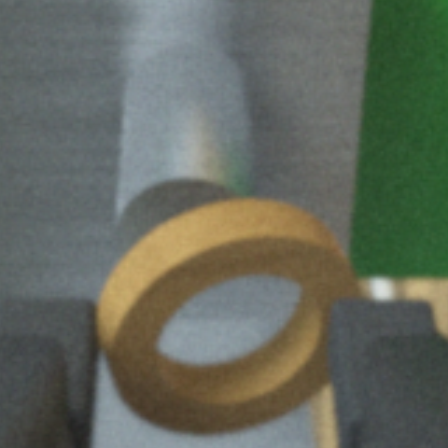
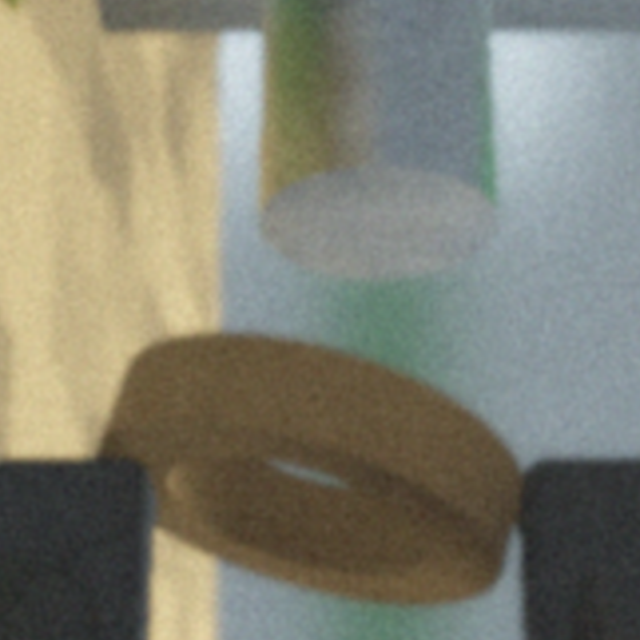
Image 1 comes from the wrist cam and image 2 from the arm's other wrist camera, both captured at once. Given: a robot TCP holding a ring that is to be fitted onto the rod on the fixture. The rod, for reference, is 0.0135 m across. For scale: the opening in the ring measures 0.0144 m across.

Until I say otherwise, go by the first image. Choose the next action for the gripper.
Swing the ring's tail end 16° left, pivoting on its leading end. Shift the ring 3 mm left and 2 mm farther from the camera. Then push it straight on.
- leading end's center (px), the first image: (222, 302)
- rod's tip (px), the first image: (187, 236)
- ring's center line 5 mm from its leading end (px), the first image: (238, 340)
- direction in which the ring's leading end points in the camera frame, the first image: [-0.27, -0.65, 0.71]
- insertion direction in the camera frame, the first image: [0.00, -0.66, 0.75]
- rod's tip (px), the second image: (378, 225)
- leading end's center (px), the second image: (323, 432)
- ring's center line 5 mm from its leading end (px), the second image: (297, 516)
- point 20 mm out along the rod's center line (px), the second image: (381, 570)
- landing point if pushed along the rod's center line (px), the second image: (323, 240)
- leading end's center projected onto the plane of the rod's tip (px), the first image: (220, 220)
